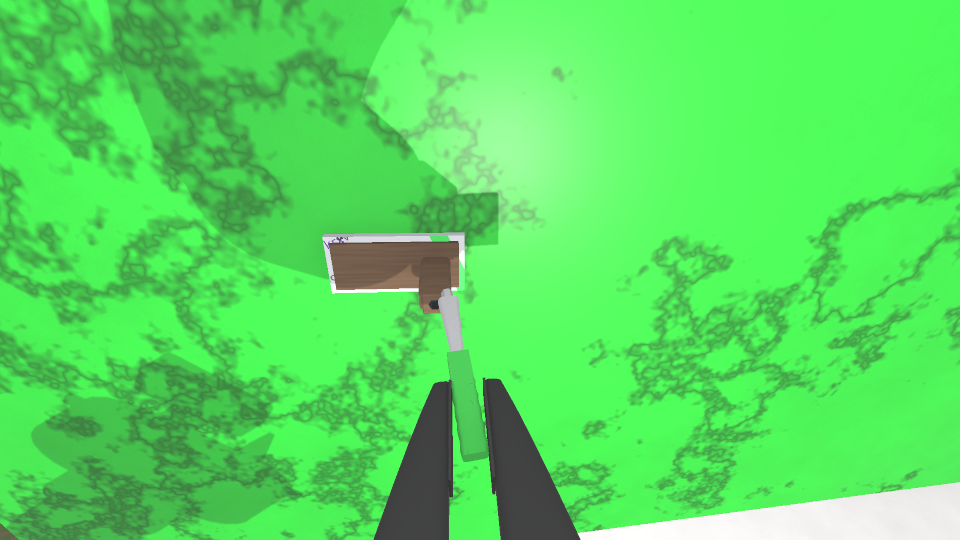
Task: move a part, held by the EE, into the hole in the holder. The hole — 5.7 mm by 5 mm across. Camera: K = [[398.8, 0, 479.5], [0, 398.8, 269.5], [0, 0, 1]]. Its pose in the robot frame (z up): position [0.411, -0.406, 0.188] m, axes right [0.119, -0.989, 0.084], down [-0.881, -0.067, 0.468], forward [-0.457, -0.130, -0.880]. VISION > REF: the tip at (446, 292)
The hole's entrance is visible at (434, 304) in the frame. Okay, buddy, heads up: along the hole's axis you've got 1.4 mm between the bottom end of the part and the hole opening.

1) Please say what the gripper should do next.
Tilt the part's back end 6 degrees left and 10 degrees towards the camera, pivoting on its tip. Roll it 2 degrees clockwise, as seen from its back end. Shift the part 5.1 mm left and 7.2 mm away from the camera. Then push it straight in.

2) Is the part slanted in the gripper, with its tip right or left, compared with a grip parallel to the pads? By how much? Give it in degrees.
7 degrees left

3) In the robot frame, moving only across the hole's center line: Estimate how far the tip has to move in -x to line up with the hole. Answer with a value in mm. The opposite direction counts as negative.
7.5

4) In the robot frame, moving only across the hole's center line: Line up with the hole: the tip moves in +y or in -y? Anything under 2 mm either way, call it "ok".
+y

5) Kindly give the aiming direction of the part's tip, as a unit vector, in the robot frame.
[0.17, 0.12, -0.98]

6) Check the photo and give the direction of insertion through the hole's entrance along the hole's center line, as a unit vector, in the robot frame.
[0.00, 0.00, -1.00]

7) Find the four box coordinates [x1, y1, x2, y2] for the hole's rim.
[428, 299, 441, 309]

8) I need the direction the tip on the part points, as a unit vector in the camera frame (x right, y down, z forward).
[-0.18, -0.61, 0.77]

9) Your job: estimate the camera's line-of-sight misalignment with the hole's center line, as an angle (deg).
33

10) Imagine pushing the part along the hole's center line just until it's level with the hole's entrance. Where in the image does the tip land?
(446, 290)

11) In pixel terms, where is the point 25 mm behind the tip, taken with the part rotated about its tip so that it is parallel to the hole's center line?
(447, 326)
